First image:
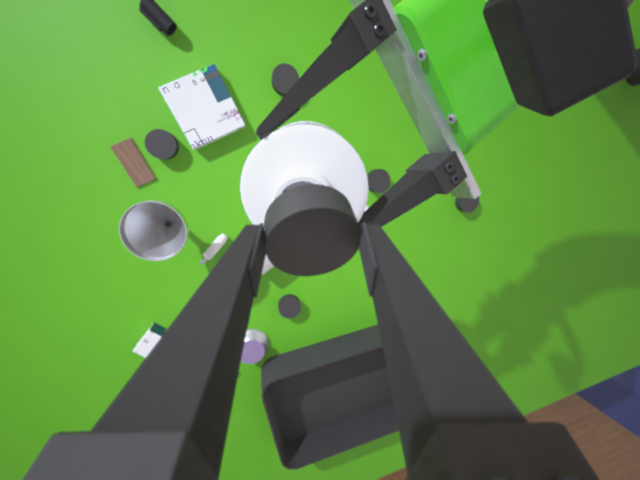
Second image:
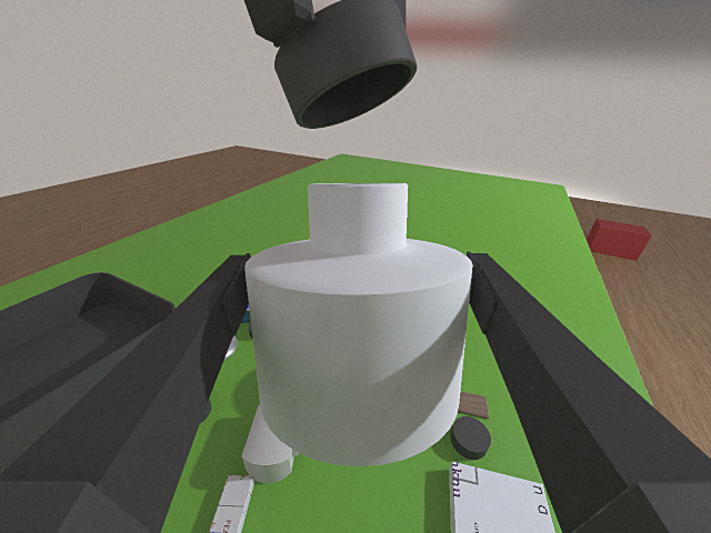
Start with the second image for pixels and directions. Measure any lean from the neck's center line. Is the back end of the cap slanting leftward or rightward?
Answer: It slants leftward.

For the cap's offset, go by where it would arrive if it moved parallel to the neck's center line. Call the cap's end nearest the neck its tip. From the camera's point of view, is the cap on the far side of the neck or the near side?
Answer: The near side

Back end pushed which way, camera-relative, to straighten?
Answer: Toward the camera.
